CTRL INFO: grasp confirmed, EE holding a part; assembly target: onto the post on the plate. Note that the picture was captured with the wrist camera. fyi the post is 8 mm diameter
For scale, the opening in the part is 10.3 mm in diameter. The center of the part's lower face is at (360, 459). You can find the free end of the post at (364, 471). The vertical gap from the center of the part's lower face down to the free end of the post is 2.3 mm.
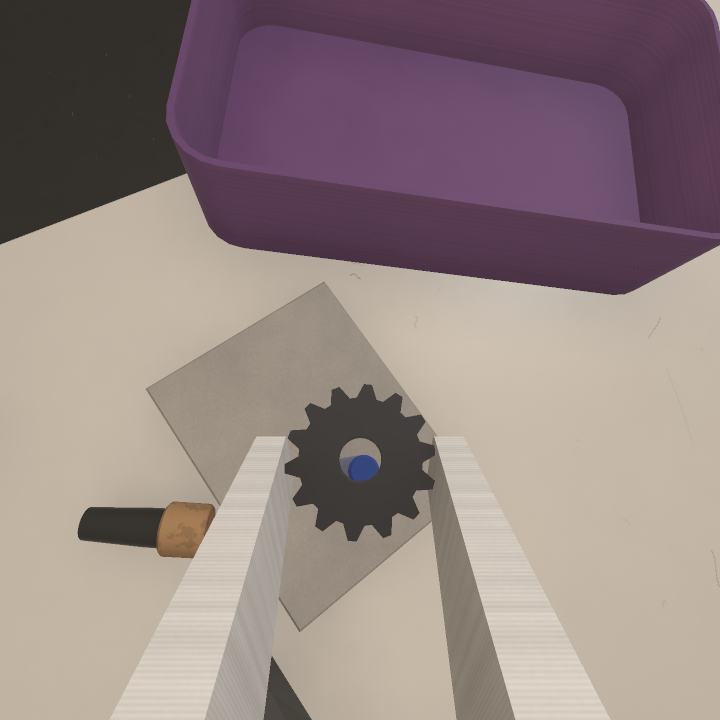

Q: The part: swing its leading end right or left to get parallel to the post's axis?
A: Left
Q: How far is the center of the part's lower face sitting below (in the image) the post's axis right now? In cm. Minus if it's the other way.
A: -0.3
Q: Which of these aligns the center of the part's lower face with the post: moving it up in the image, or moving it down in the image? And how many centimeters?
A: 0.3 cm down
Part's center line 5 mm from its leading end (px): (360, 459)
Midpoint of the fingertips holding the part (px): (359, 458)
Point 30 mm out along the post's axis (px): (386, 473)
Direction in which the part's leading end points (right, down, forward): [0.00, 0.23, 0.97]
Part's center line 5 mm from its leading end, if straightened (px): (363, 459)
